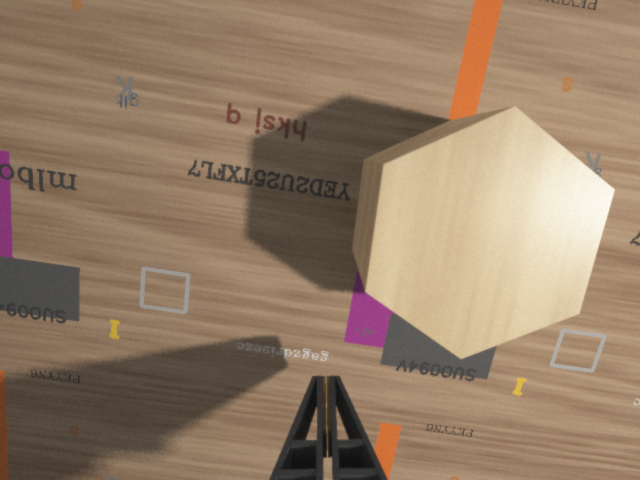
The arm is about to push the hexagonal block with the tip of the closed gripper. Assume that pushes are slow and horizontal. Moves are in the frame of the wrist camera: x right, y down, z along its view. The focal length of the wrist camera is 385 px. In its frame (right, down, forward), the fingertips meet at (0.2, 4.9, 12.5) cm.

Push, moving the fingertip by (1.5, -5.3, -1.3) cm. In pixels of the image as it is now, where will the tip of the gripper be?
(378, 226)

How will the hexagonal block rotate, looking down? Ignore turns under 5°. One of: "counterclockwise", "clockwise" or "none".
clockwise
